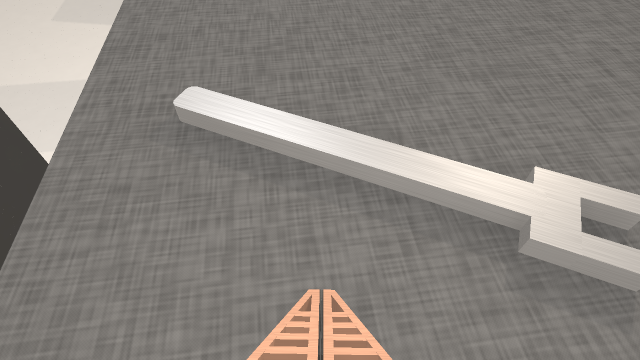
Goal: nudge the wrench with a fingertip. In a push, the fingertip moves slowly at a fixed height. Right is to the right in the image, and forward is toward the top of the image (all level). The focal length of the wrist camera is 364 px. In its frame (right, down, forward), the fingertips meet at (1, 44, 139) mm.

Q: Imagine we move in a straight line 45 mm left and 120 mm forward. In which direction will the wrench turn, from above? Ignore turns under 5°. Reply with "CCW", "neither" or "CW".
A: CW
